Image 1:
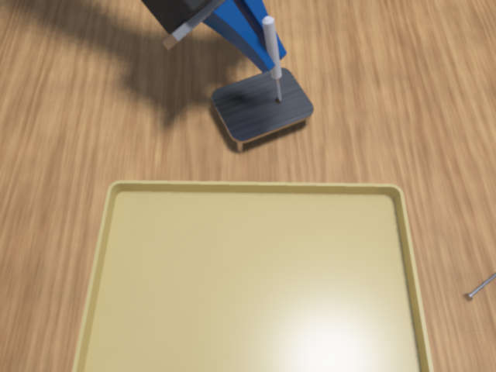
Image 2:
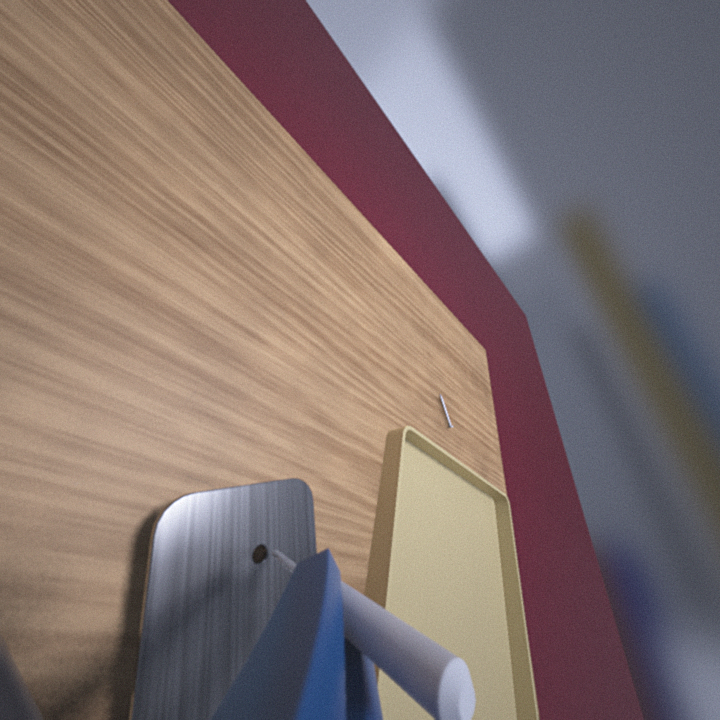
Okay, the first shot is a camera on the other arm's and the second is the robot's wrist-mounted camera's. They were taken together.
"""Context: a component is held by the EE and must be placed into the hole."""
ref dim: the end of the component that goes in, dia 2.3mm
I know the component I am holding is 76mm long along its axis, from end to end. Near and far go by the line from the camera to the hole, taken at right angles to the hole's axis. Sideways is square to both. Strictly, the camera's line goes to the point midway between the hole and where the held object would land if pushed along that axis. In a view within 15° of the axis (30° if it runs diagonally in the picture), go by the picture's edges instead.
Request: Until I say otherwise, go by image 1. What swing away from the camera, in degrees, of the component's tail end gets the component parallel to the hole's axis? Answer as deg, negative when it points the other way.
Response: -4
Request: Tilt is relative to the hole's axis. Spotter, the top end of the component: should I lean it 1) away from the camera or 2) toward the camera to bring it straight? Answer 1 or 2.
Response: 2
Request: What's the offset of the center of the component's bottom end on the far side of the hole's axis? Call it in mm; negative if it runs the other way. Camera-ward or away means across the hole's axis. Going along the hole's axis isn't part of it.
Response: -2.8
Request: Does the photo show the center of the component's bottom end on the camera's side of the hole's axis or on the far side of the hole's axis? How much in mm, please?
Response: camera's side, 2.8 mm
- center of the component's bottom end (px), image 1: (280, 101)
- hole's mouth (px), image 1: (278, 100)
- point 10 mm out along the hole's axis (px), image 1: (279, 91)
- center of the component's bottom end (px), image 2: (272, 551)
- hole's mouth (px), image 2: (260, 554)
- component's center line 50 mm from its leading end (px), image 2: (356, 616)
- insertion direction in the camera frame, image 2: [-0.69, 0.34, 0.64]
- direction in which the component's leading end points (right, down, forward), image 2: [-0.59, 0.26, 0.76]
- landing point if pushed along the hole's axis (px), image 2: (269, 550)
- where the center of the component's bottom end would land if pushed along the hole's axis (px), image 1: (280, 103)
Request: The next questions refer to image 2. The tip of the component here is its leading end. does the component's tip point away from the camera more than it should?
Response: yes
